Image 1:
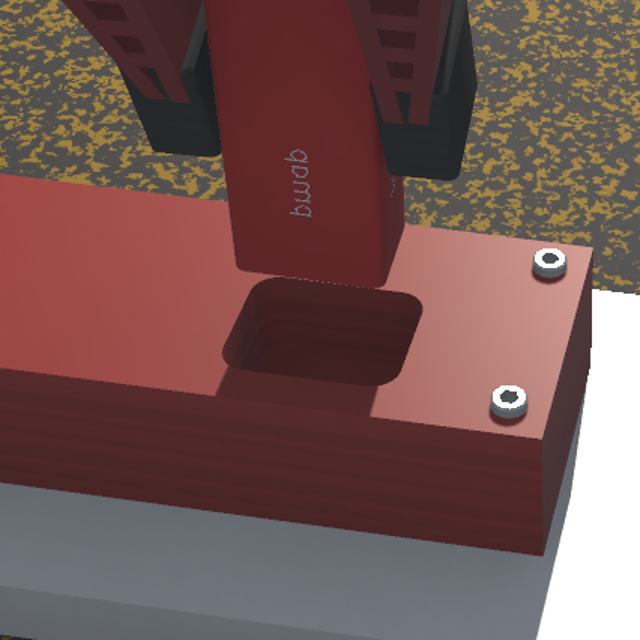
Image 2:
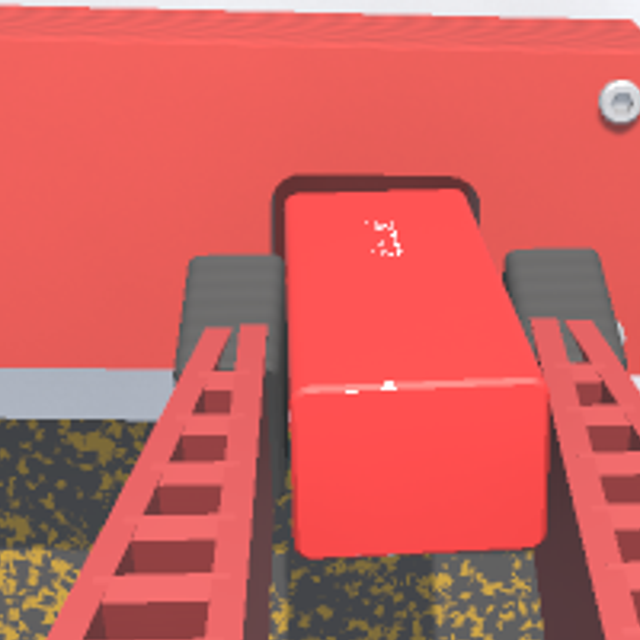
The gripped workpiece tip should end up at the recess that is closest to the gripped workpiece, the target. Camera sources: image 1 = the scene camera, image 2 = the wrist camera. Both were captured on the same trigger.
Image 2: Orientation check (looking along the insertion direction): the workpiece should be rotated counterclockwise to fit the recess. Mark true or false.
False
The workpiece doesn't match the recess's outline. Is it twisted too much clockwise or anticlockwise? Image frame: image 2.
anticlockwise
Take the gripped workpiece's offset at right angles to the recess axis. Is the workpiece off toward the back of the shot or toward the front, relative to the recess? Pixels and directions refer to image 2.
Toward the front
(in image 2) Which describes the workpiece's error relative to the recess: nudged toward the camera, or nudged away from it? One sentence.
It's nudged toward the camera.
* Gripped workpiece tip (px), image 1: [322, 246]
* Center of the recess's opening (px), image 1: [324, 330]
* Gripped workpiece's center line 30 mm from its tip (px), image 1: [308, 56]
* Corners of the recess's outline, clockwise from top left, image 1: [258, 273], [428, 295], [394, 389], [213, 366]
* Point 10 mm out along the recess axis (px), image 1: [316, 274]
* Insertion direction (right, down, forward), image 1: [-0.05, 0.70, 0.72]
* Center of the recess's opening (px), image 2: [374, 254]
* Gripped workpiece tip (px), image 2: [376, 254]
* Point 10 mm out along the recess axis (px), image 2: [376, 283]
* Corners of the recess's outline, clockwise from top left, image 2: [270, 173], [481, 177], [474, 332], [269, 329]
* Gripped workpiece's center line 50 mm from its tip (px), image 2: [419, 465]
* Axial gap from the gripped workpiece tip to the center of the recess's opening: 1.17 cm
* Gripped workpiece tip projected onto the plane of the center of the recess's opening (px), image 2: [373, 222]
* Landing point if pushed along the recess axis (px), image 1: [330, 311]
